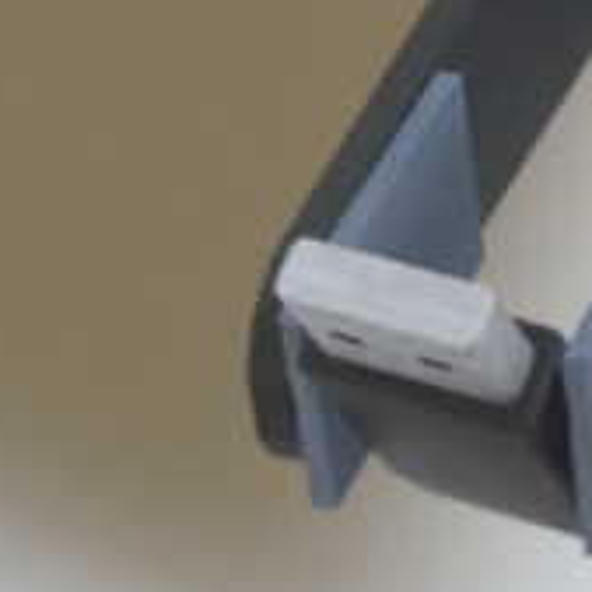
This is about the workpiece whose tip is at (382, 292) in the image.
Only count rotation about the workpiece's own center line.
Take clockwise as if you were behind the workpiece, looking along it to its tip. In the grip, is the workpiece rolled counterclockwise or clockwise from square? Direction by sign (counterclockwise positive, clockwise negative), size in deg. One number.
7
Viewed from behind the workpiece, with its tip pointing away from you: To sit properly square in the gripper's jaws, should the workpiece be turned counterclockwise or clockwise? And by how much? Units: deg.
clockwise, 7°
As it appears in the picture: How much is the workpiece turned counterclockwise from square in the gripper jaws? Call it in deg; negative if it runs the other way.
-7
